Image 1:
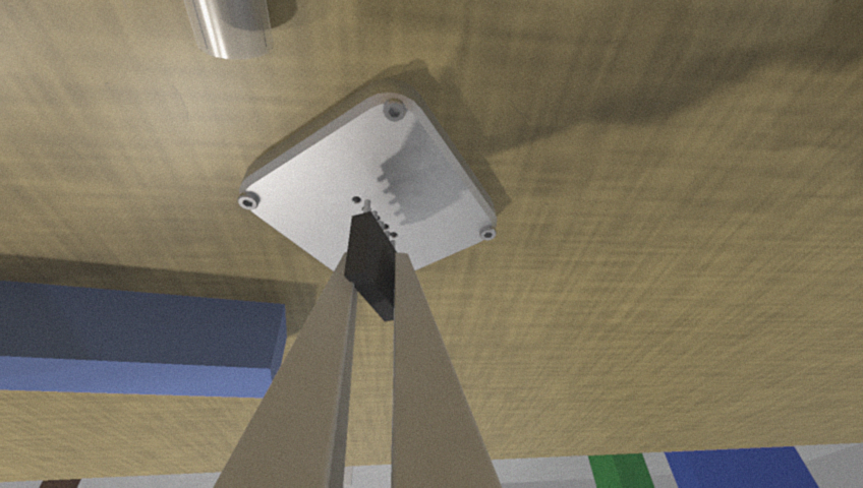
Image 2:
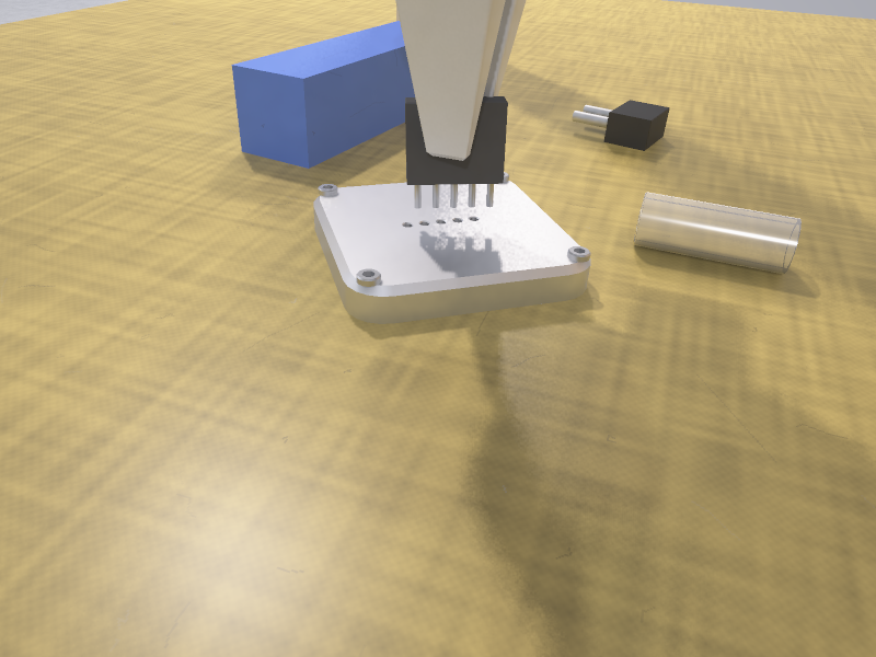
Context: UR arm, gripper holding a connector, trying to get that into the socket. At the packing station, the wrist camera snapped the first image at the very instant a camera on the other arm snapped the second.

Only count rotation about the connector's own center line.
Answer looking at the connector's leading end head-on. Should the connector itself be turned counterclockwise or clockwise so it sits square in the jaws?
Counterclockwise
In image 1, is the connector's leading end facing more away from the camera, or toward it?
Away
